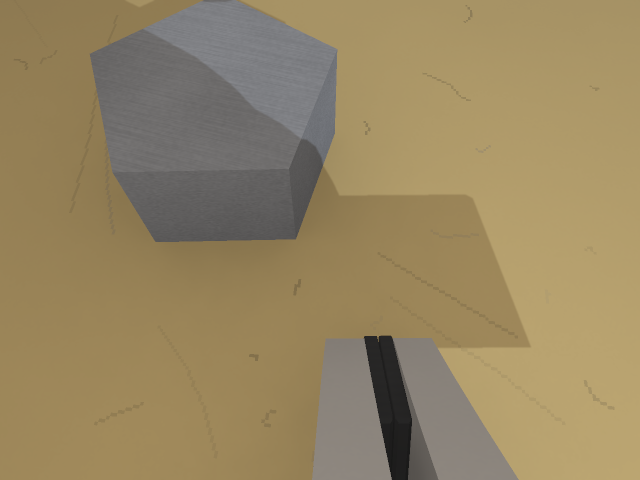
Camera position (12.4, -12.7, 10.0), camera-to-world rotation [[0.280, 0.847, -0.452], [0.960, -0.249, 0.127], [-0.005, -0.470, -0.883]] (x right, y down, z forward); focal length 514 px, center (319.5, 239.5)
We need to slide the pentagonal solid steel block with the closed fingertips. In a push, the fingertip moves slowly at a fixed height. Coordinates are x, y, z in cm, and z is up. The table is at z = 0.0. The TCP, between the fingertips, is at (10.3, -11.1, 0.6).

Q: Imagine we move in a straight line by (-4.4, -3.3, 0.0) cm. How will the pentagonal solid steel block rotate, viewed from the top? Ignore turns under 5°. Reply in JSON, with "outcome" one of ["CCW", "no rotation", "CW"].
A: {"outcome": "CW"}

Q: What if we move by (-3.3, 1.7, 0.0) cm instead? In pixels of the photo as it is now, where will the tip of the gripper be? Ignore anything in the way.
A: (401, 194)

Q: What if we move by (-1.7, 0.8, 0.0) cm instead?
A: (386, 269)

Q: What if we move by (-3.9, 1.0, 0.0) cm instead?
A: (360, 181)

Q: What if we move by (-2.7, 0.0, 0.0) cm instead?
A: (333, 238)
